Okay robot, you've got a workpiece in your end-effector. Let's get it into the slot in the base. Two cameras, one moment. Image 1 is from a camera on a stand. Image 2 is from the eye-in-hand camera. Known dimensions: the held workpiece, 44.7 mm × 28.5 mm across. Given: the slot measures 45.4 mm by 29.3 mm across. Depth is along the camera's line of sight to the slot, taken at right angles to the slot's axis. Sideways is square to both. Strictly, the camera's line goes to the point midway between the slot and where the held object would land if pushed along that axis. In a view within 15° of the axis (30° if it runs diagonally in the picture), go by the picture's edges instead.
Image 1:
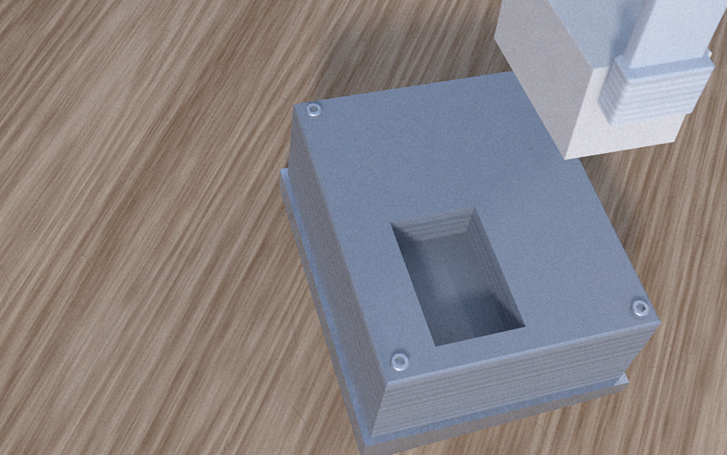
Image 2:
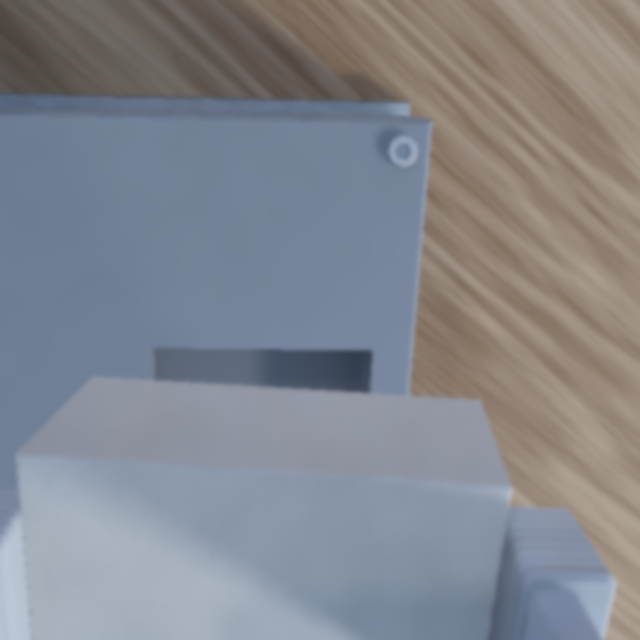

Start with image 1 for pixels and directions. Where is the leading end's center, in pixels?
(580, 88)
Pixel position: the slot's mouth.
(456, 273)
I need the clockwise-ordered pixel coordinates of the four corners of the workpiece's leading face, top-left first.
(493, 38), (594, 25), (673, 142), (564, 160)
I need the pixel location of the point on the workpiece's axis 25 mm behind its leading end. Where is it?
(606, 4)
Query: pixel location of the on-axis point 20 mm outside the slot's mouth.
(468, 237)
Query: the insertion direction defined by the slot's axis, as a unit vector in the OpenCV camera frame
[-0.11, 0.55, 0.83]
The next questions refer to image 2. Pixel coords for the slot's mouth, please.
(259, 418)
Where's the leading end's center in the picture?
(279, 501)
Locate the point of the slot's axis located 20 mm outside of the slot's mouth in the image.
(262, 451)
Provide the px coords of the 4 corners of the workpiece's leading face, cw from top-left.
(93, 376), (480, 399), (451, 618), (103, 591)
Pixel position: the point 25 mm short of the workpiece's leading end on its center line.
(256, 600)
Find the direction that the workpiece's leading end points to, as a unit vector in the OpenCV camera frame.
[0.10, -0.42, 0.90]
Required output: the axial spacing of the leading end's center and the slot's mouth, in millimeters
82.5 mm
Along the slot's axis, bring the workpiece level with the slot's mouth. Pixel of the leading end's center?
(261, 341)
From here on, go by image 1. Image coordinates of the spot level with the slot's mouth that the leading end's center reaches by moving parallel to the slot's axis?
(504, 263)
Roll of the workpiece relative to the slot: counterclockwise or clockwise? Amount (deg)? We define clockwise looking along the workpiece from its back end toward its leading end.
Clockwise, 1°
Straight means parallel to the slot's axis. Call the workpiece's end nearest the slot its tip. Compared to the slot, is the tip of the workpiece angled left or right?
Right.
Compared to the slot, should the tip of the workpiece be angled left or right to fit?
Left.
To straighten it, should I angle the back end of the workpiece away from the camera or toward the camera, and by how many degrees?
Toward the camera, 6 degrees
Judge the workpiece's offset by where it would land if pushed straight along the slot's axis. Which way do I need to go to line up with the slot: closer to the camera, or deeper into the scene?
Closer to the camera.
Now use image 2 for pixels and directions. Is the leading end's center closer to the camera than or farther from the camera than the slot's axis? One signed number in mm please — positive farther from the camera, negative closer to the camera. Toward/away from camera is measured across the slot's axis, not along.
-16.0
